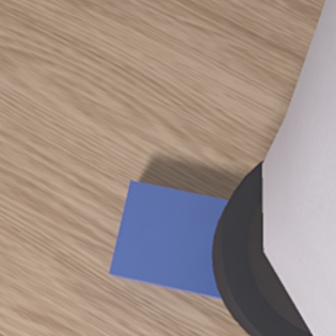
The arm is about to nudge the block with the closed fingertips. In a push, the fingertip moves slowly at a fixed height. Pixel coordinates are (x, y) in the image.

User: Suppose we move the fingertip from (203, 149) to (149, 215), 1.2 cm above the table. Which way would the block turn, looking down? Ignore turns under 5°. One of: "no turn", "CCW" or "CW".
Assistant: CCW
